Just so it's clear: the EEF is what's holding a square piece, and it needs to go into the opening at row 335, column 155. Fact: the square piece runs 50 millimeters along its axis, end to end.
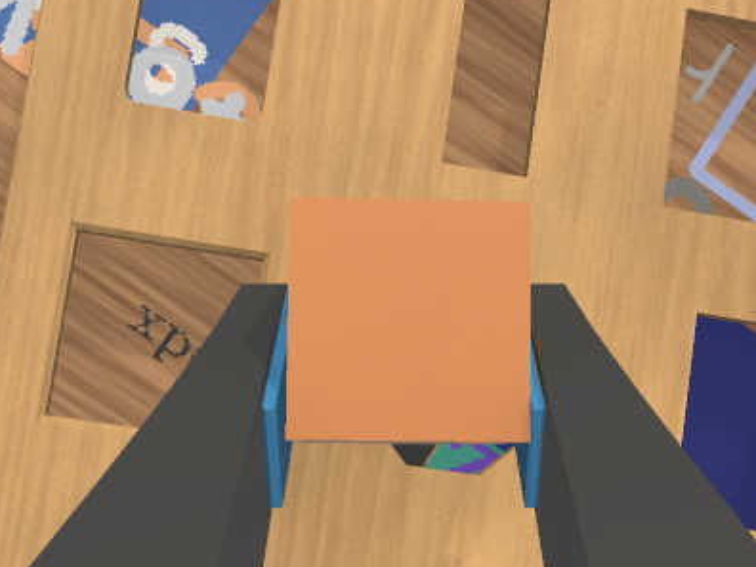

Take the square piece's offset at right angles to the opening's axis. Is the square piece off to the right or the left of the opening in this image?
The right
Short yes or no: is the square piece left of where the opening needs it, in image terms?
No
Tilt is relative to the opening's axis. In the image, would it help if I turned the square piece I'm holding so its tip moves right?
No
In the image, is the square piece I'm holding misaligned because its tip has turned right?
Yes
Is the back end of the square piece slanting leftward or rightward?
It slants leftward.
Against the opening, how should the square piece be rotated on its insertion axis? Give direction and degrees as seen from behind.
Clockwise 8°
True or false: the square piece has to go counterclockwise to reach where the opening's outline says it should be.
False.
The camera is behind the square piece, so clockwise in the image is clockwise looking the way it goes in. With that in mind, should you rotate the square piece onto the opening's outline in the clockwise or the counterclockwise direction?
Rotate it in the clockwise direction.
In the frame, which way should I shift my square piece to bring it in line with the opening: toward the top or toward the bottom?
top
